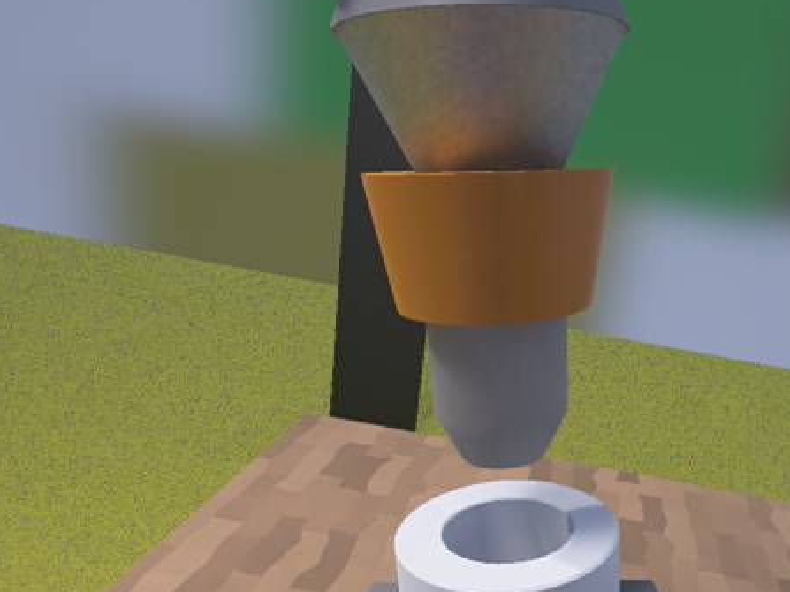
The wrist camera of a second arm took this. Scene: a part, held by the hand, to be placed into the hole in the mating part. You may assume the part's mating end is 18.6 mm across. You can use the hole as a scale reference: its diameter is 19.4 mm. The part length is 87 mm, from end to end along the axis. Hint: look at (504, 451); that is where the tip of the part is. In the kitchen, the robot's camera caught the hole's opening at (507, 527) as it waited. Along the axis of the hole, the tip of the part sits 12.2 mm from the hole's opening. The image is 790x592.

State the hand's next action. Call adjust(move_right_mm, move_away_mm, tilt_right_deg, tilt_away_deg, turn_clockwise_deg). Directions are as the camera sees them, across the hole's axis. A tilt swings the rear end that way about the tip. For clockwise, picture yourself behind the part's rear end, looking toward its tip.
adjust(0.0, 0.0, 0, 0, 0)

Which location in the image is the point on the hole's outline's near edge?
(509, 562)

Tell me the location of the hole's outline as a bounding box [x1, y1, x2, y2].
[442, 497, 573, 562]

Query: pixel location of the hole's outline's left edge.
(441, 531)

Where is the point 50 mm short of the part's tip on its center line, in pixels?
(484, 65)

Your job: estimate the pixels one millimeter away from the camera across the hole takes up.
3.3

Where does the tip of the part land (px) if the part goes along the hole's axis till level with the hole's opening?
(507, 527)
